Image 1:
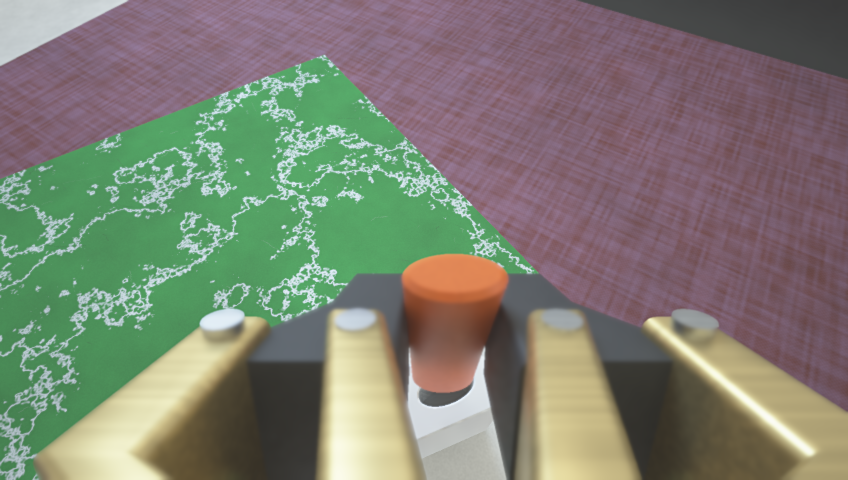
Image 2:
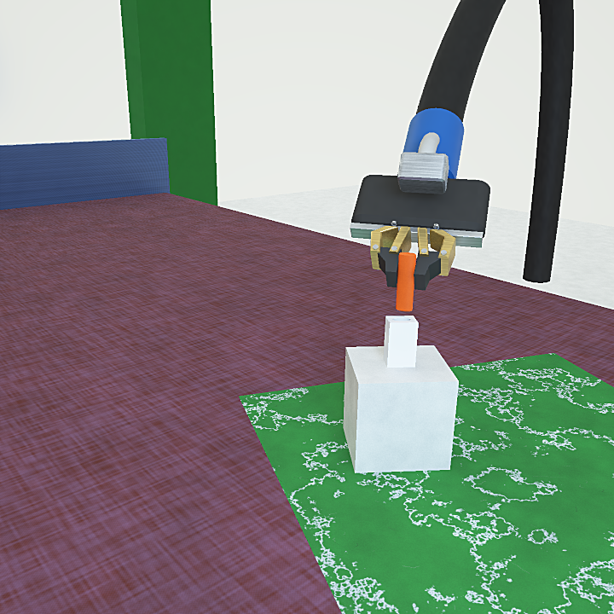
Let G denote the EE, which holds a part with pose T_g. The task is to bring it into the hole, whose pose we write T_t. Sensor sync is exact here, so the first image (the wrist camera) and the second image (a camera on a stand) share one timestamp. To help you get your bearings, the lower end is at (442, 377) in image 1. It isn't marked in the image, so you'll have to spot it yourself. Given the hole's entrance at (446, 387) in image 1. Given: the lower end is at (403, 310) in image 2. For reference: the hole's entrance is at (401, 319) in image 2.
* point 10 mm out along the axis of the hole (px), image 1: (448, 375)
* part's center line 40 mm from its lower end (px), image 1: (452, 298)
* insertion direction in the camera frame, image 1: [0.00, 0.54, 0.84]
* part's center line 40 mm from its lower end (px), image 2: (407, 261)
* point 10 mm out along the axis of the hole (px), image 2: (402, 307)
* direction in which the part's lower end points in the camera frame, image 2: [-0.01, 0.94, 0.33]
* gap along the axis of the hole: 7.7 mm
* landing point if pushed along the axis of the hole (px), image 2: (403, 319)
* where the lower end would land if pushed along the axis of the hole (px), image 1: (441, 386)
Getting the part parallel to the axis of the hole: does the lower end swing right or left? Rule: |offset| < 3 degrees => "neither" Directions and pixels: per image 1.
neither
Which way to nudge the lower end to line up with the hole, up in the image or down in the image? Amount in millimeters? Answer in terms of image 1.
down, 0.2 mm
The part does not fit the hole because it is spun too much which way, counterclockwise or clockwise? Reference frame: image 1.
clockwise
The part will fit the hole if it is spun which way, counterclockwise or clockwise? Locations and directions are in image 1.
counterclockwise
